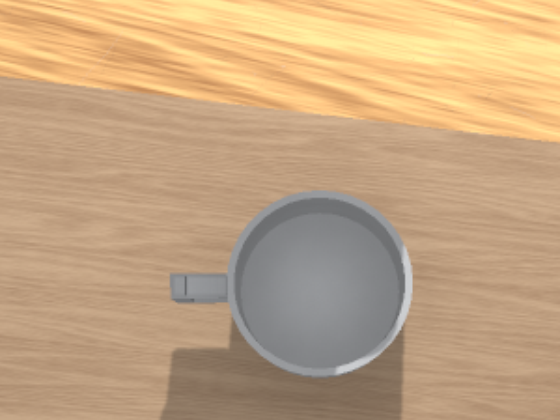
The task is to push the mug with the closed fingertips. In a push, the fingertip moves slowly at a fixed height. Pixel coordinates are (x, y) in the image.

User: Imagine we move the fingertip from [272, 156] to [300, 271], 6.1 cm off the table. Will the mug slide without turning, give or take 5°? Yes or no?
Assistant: Yes
